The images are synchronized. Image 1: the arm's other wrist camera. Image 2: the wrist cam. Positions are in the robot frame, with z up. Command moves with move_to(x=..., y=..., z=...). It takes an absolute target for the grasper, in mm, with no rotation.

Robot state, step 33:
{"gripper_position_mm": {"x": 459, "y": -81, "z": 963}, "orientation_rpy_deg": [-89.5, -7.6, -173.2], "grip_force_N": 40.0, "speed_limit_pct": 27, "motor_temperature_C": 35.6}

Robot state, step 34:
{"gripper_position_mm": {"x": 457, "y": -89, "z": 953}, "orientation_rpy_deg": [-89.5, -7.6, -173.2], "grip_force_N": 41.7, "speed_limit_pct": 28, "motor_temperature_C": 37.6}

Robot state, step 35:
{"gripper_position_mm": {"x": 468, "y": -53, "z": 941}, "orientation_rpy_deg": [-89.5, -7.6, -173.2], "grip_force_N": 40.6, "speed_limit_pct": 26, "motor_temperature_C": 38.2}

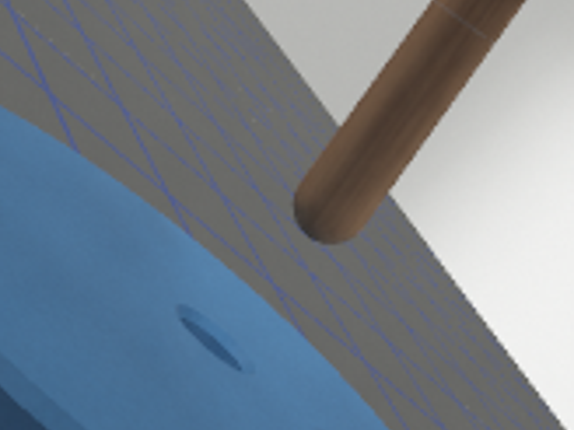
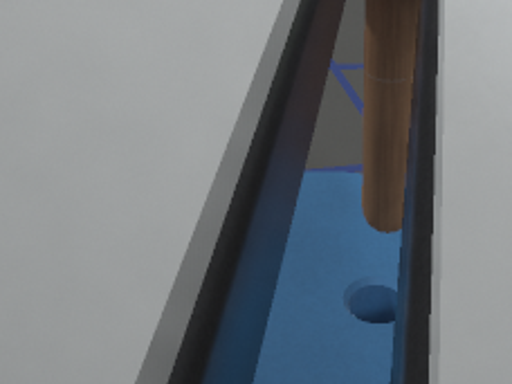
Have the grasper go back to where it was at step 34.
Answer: move_to(x=457, y=-89, z=953)
